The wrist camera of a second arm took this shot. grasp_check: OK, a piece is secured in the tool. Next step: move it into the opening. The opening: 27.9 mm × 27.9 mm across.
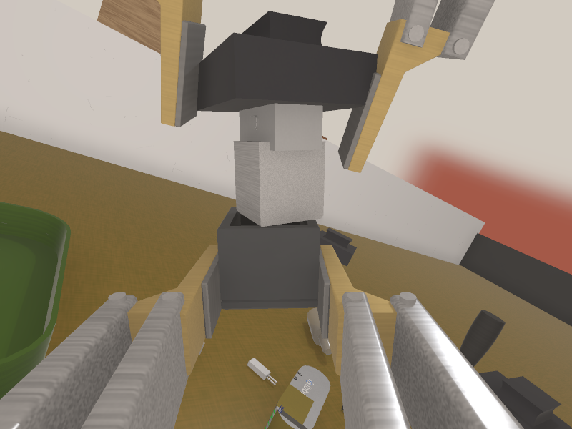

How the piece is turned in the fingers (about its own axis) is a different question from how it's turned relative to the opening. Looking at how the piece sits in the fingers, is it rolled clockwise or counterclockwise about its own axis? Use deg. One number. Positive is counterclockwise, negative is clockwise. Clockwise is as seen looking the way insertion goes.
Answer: 27
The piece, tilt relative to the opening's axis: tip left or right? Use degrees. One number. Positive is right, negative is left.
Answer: 0
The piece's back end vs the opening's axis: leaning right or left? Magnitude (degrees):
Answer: 0°
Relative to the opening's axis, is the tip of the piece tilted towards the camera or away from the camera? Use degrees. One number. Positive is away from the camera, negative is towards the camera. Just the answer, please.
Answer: 0
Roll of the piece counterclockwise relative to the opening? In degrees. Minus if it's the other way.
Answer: 25
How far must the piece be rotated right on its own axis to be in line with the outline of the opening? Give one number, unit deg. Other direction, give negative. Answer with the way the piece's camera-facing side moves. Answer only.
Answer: -25
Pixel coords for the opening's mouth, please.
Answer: x=269, y=215
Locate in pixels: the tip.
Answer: x=278, y=215
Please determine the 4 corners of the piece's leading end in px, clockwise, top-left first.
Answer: x=238, y=212, x=290, y=206, x=320, y=218, x=261, y=226
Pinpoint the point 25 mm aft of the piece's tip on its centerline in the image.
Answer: x=277, y=155
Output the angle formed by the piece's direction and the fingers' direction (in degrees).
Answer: 20
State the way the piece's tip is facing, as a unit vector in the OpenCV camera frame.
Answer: [0.00, 0.97, 0.24]
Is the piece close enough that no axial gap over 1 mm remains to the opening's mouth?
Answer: yes
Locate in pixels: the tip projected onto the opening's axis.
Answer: x=269, y=215
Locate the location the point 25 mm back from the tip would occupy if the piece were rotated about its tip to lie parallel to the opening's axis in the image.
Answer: x=277, y=155
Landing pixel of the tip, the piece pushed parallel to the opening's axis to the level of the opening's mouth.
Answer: x=278, y=215
